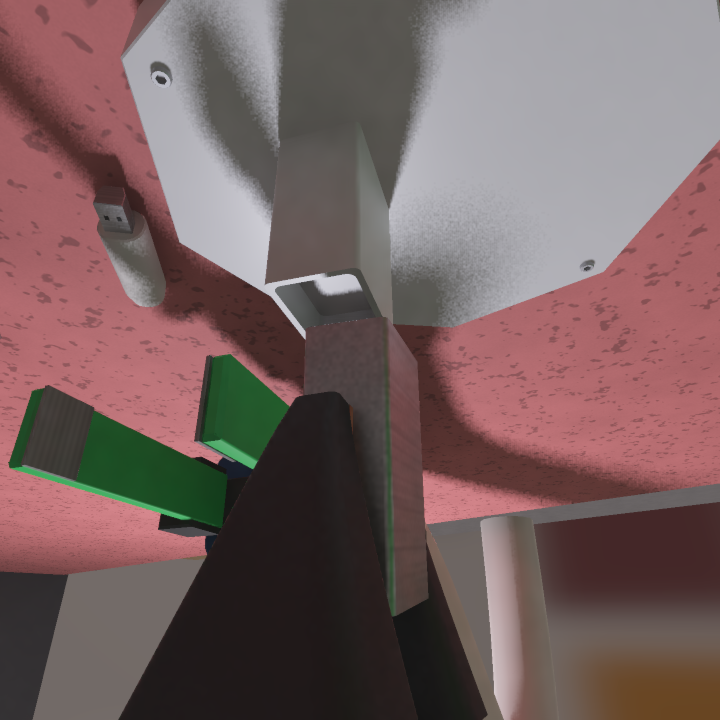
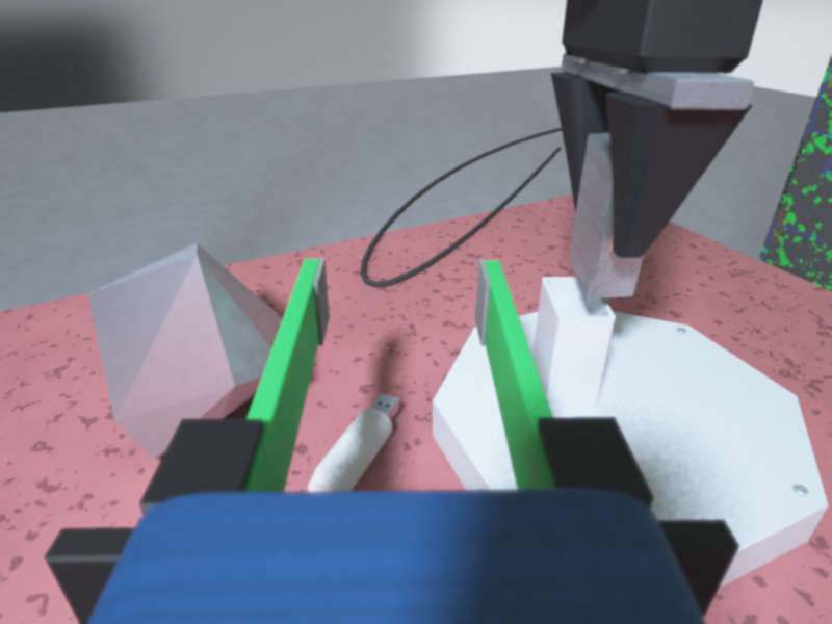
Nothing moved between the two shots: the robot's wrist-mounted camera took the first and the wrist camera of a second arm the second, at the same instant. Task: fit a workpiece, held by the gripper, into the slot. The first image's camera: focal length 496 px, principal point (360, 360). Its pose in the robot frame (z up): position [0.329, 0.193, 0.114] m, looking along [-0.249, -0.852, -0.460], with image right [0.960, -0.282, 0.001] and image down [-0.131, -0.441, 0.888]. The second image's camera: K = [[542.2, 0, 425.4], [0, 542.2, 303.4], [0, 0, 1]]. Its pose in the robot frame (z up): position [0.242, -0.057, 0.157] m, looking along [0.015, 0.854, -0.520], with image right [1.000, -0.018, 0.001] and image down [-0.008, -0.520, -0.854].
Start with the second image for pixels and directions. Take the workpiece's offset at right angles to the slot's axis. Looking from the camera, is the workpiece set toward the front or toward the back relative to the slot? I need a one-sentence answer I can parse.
It is set toward the back.
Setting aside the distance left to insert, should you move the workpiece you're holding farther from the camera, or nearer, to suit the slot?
Nearer
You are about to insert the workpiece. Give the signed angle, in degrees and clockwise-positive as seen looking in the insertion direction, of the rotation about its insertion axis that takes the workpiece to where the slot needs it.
+2°
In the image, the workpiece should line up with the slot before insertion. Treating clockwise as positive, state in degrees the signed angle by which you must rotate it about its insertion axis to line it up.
+2°
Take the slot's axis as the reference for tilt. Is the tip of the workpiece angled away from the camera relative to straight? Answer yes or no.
yes
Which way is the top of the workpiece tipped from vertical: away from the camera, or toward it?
toward
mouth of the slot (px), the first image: (334, 316)
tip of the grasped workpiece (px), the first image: (366, 347)
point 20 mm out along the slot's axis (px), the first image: (332, 404)
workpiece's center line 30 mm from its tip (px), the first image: (367, 503)
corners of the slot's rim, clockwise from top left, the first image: (271, 287), (353, 272), (387, 341), (320, 350)
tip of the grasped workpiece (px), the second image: (599, 275)
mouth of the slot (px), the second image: (576, 296)
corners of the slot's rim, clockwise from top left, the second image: (546, 279), (589, 278), (610, 316), (562, 317)
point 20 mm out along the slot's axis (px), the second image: (585, 246)
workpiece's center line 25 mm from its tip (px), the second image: (612, 212)
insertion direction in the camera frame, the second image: [0.00, 0.85, 0.52]
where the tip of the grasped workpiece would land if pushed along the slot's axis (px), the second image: (595, 296)
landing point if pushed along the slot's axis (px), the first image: (365, 310)
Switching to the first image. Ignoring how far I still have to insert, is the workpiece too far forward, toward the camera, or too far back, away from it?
It's too far forward.
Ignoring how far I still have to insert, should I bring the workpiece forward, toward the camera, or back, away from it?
I should bring it back.
